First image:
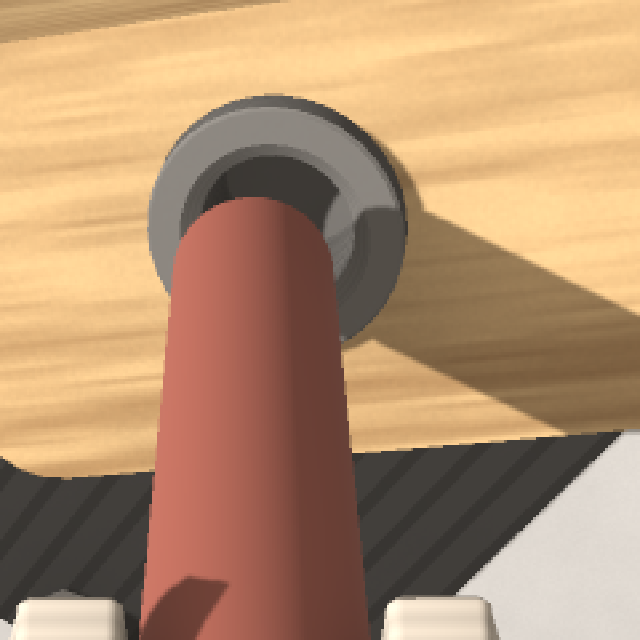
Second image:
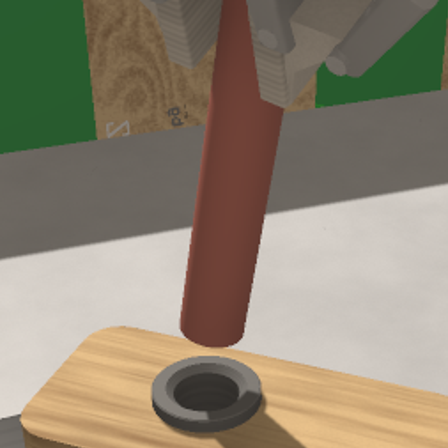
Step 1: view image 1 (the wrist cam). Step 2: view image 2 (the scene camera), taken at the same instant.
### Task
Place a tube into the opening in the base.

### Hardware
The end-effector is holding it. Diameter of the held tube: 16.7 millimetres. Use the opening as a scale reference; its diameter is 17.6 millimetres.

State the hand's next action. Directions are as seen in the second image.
Swing the tube's rear end 9.1° to the left and 2.6° further from the camera, pivoting on its tip. Move the tube 2.1 mm to the left and 2.5 mm nearer to the camera. Then guide it straight in.
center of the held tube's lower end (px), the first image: (253, 277)
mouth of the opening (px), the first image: (274, 239)
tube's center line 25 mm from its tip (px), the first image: (253, 381)
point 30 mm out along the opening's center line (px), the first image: (230, 364)
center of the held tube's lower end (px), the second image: (211, 328)
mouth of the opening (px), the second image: (206, 386)
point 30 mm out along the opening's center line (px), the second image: (201, 289)
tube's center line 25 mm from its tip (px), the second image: (224, 245)
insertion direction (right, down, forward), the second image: [0.00, 0.78, 0.62]
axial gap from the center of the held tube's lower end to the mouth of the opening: 16.8 mm
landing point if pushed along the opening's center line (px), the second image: (213, 380)
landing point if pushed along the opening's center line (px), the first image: (276, 212)

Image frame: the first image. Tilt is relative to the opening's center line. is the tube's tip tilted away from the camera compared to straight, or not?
yes

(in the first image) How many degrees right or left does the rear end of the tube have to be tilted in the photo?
7.5° left.
